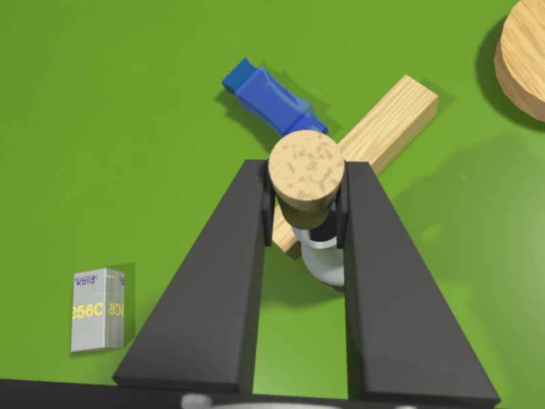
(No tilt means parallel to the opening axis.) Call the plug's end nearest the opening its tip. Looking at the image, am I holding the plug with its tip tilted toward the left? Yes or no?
Yes
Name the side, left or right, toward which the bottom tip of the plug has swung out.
left
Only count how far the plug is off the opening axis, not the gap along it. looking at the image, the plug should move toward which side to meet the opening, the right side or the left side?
the right side
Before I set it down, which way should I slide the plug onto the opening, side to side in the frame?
Right
